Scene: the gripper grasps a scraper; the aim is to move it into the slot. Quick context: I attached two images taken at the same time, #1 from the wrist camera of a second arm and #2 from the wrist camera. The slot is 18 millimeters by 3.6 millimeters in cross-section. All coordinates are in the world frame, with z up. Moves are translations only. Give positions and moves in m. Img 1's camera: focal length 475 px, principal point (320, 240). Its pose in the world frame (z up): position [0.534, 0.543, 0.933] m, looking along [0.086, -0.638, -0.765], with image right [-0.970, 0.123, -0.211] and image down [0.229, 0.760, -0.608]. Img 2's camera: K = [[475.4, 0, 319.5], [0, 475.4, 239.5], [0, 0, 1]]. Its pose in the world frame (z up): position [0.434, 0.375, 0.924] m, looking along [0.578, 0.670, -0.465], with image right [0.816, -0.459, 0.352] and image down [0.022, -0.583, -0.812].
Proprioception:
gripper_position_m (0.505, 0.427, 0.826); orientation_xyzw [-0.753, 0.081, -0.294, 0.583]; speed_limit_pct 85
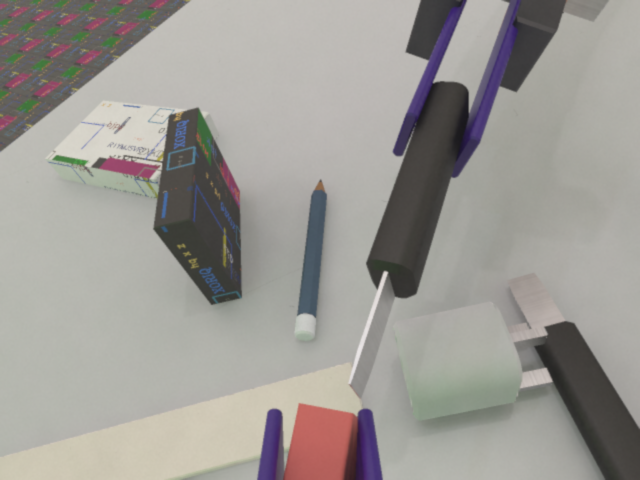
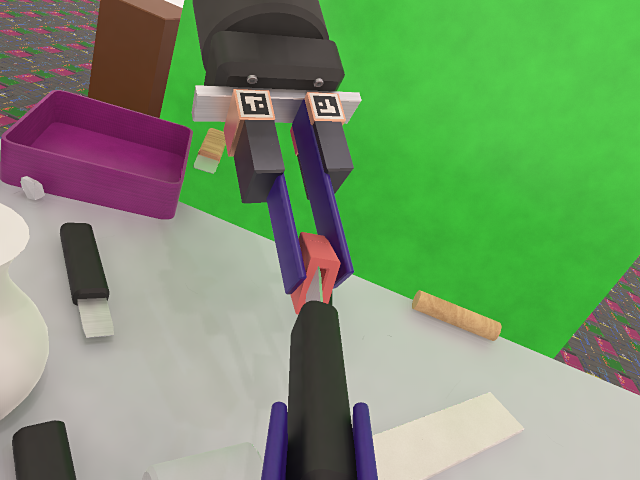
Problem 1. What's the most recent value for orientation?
[-0.753, 0.081, -0.294, 0.583]

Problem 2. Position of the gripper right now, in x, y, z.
(0.505, 0.427, 0.826)
